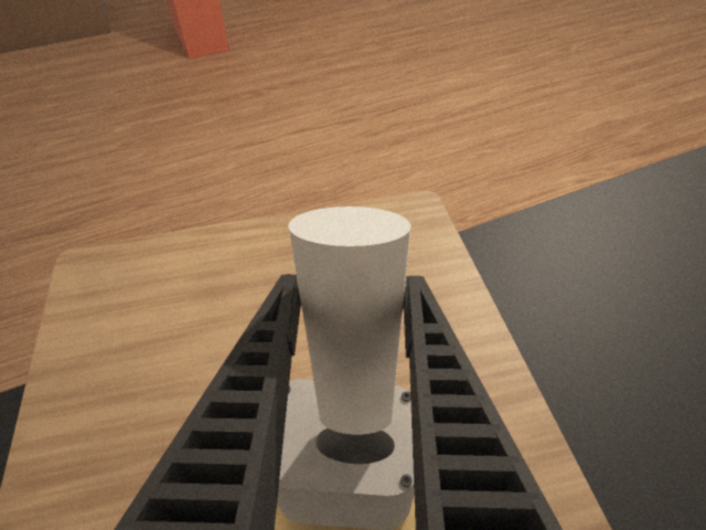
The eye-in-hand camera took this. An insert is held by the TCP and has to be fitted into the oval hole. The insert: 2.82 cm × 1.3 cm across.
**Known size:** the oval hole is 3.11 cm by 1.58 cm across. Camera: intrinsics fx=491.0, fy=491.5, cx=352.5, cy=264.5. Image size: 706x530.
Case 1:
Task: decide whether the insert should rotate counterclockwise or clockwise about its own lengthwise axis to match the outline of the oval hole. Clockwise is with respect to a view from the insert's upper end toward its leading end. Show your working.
Across its leading end, its midline runs from [320, 417] to [391, 418]
Matched to the oval hole, that would run from [320, 415] to [391, 420]
So it's rolled about 3° counterclockwise
Answer: Clockwise

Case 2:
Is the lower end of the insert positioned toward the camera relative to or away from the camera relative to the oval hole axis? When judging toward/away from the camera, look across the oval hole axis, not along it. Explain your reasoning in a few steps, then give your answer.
Leading end at [355, 418], oval hole at [354, 443]
Gap along the axis ≈ 7.5 mm
Pushed straight in, it lands at [356, 426]
Its miss has a component of 17.2 px away from the camera
Scale that way ≈ 2.48 px/mm
Offset = 17.2 / 2.48 = 6.9 mm
Answer: Away
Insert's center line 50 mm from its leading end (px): [353, 349]
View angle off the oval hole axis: 21 deg
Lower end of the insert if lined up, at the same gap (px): [354, 435]
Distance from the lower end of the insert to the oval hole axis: 6.9 mm
